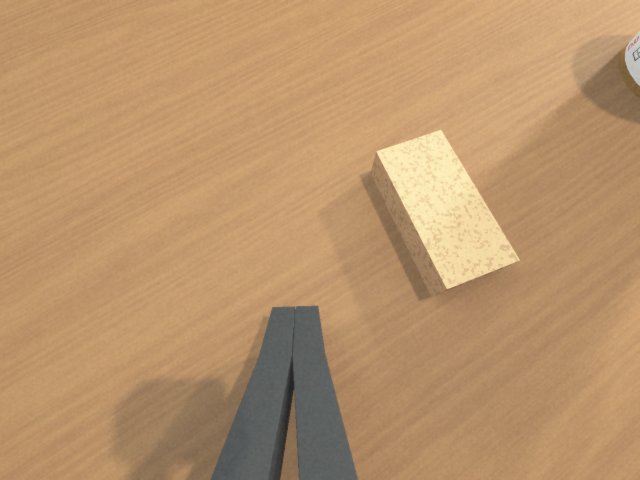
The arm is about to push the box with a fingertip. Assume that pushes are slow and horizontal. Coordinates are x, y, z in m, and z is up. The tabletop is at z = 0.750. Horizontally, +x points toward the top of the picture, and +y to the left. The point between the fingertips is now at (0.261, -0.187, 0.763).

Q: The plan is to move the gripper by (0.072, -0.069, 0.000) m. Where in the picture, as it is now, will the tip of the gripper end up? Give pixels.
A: (435, 175)

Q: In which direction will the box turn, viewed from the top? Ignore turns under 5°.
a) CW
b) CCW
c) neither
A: a

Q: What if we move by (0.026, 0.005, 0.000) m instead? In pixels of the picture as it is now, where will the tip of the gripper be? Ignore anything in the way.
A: (286, 262)
